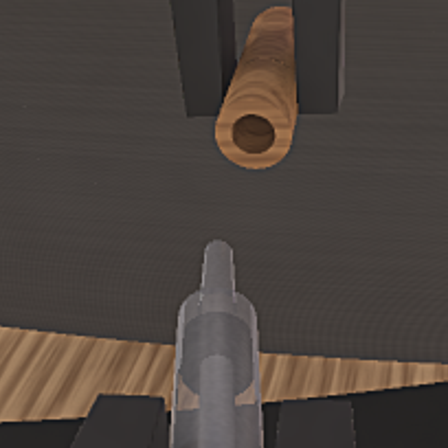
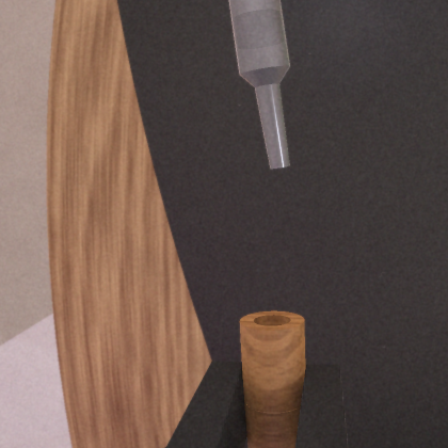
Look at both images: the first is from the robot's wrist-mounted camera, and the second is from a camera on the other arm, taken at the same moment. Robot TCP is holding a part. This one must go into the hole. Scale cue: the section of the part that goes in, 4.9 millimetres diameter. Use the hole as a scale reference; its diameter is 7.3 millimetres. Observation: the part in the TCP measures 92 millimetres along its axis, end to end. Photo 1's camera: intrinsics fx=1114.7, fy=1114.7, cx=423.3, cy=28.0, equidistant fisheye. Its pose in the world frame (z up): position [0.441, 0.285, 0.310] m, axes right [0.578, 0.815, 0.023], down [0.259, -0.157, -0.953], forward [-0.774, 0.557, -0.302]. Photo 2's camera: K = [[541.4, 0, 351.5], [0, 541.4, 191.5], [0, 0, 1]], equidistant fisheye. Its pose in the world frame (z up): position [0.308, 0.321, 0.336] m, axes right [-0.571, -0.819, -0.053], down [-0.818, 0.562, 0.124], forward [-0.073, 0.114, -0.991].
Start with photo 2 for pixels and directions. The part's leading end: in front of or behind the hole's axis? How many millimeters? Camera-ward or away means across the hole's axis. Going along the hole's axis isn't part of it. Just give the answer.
3.8 mm behind

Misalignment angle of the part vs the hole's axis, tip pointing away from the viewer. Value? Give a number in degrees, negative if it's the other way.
3

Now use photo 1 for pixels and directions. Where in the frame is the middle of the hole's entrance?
(253, 134)

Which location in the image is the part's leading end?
(218, 252)

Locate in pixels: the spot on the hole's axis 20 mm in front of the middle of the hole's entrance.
(236, 193)

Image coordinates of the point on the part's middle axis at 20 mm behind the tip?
(217, 324)

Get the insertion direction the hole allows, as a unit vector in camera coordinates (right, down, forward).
[-0.01, -0.36, 0.93]

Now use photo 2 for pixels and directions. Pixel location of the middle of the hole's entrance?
(272, 320)

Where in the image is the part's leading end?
(280, 167)

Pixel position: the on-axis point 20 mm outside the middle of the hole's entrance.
(269, 219)

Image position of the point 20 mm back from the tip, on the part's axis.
(264, 66)

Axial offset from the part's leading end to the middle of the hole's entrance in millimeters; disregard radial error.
29.8 mm

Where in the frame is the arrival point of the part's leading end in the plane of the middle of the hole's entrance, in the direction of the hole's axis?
(282, 314)

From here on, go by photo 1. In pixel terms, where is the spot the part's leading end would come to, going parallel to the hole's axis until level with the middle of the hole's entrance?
(246, 156)

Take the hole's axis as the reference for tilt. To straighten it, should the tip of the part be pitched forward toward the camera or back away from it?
The tip should be pitched forward toward the camera.

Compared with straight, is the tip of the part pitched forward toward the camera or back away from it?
The tip is pitched back away from the camera.

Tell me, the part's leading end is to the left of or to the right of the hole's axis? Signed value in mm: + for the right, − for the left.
-0.1
